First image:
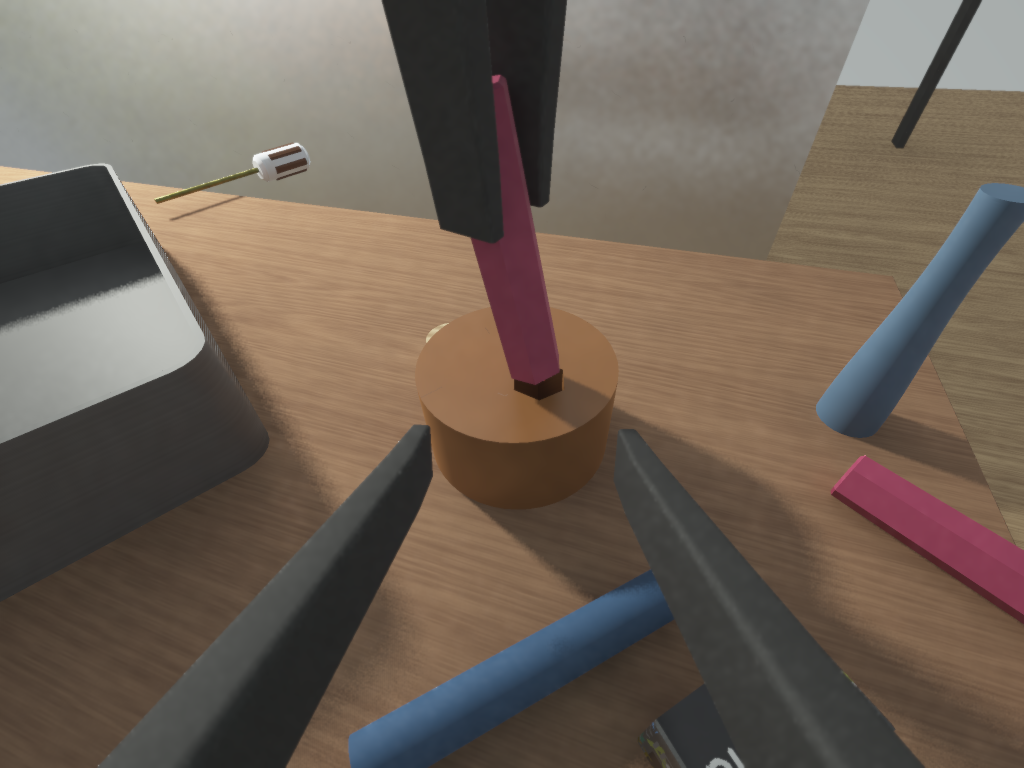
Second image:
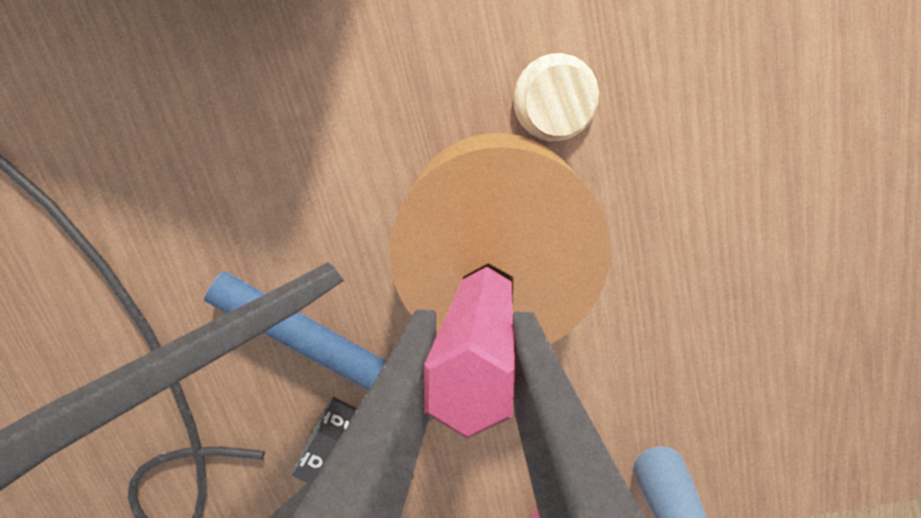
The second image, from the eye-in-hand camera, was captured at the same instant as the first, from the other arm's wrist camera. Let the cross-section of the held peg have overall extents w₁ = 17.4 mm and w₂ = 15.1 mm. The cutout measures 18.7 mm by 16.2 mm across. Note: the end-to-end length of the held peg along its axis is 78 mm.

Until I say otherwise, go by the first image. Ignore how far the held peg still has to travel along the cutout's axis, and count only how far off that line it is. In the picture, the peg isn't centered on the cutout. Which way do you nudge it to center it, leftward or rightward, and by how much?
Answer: Rightward, 0.9 mm
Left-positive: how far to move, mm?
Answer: -0.9 mm
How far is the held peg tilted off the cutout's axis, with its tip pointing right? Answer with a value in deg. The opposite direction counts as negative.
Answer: 11
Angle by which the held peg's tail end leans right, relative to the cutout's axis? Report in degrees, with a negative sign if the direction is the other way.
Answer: -11
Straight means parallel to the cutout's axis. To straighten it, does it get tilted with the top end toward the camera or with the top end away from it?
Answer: Top toward
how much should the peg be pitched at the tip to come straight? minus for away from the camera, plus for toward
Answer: -3°
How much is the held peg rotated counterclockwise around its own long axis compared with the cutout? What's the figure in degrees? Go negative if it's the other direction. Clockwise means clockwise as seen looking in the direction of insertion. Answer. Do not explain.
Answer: -1
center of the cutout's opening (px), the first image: (538, 379)
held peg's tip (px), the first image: (536, 368)
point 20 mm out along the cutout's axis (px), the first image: (539, 331)
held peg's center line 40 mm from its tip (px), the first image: (508, 253)
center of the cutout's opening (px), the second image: (487, 290)
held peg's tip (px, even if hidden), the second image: (486, 294)
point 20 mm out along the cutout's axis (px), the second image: (488, 317)
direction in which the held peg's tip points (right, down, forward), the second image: [0.08, -0.15, 0.99]
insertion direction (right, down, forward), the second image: [0.03, -0.33, 0.94]
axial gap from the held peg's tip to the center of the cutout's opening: 5.2 mm
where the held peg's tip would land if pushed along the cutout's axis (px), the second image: (485, 288)
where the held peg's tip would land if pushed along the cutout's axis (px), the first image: (535, 380)
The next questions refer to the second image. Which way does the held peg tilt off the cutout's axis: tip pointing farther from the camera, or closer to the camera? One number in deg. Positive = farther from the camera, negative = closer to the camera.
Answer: 11
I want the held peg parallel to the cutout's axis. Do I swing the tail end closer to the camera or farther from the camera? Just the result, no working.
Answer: farther
